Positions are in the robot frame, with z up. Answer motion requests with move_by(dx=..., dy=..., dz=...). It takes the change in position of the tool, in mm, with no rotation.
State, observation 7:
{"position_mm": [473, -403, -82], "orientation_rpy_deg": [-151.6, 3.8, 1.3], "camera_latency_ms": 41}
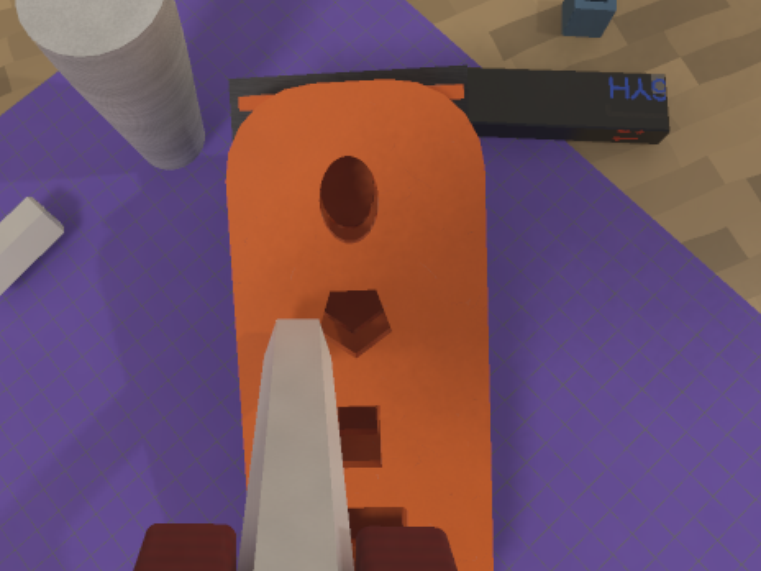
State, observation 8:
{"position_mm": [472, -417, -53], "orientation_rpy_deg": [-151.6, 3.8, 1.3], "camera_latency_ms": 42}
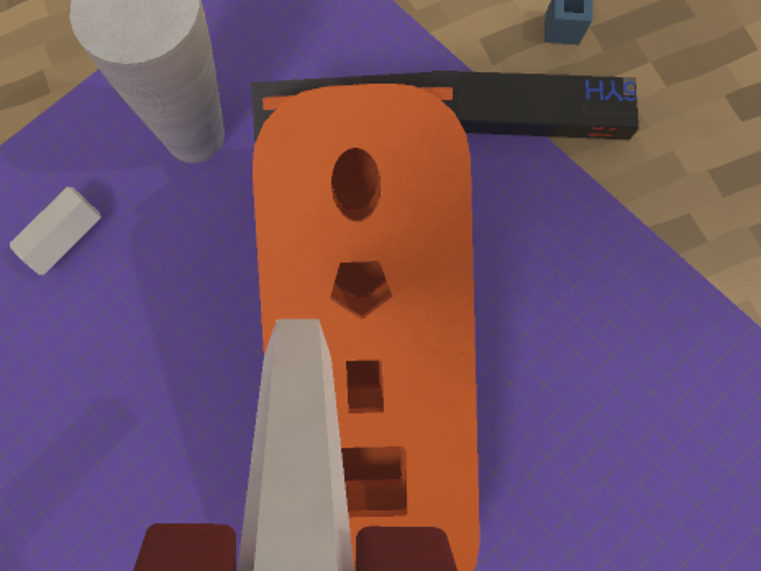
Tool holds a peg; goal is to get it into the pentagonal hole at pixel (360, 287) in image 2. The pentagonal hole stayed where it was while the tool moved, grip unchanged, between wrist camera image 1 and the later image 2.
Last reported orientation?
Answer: [-151.6, 3.8, 1.3]
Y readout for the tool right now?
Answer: -417
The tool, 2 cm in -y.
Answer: move_by(dx=0, dy=-20, dz=0)
